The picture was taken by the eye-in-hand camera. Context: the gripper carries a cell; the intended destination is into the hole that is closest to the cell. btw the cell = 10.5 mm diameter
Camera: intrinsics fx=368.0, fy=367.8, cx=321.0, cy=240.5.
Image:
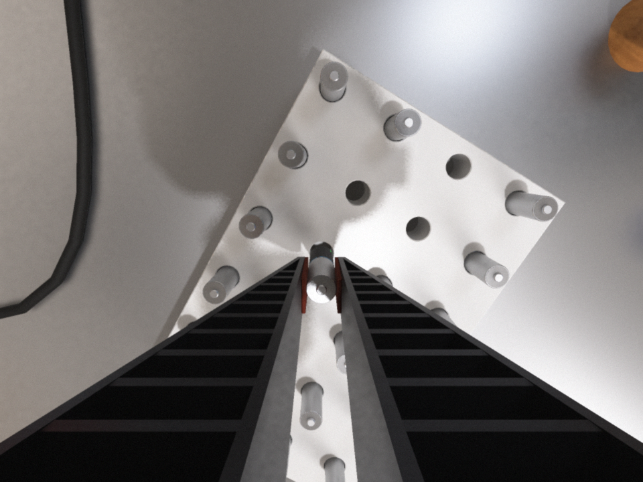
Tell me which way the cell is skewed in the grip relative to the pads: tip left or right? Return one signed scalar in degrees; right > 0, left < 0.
0
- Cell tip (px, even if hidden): [321, 256]
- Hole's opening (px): [321, 253]
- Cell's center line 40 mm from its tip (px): [321, 285]
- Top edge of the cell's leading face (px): [321, 246]
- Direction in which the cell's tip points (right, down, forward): [0.00, -0.21, 0.98]
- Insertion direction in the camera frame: [0.00, -0.21, 0.98]
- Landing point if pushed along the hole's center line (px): [321, 253]
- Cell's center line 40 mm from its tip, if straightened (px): [321, 285]
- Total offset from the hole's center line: 0 mm
